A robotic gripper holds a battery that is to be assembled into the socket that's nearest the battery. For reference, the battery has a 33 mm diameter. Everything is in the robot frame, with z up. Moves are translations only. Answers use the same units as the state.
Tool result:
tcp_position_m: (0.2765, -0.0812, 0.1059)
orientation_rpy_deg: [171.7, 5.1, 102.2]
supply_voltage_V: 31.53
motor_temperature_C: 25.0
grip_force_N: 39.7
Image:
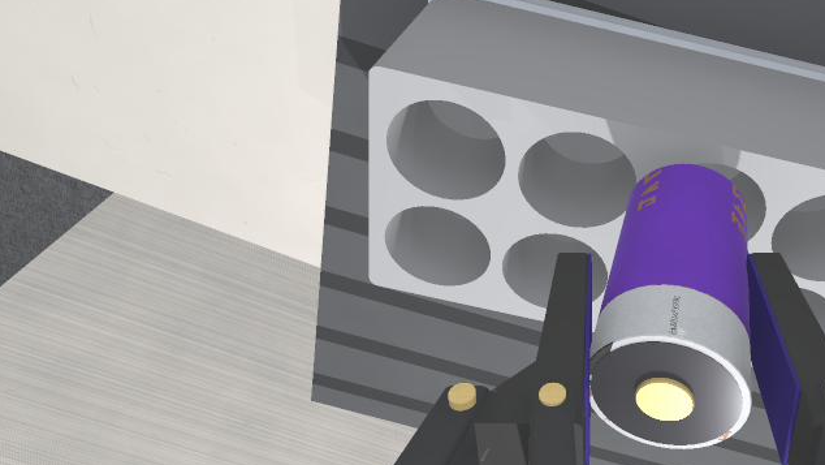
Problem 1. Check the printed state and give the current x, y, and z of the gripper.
(0.2765, -0.0812, 0.1059)

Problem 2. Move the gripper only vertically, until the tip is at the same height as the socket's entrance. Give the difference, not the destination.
(0.0000, 0.0000, -0.0105)
